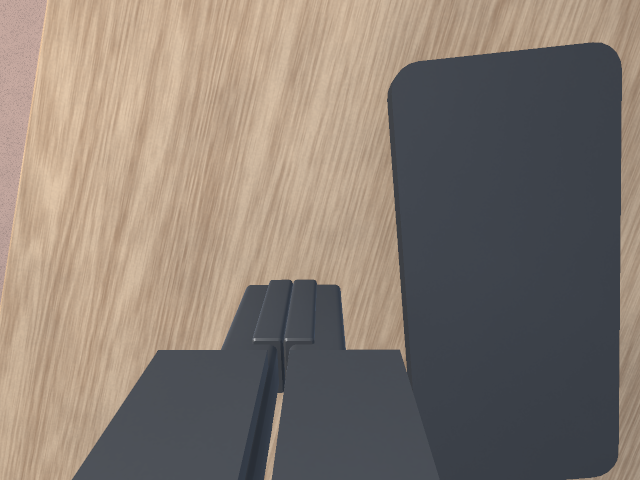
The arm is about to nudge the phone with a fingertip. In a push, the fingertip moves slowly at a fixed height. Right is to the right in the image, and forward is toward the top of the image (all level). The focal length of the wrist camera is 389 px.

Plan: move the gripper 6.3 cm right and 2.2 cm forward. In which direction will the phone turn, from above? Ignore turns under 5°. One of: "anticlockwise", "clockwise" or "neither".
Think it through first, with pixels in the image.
The push goes from [293, 301] to [494, 234].
In the image, it goes mostly right.
The center of mass is at [506, 281].
The push's line passes above the center of mass.
Pushing right, above the center of mass, turns it clockwise.
Answer: clockwise
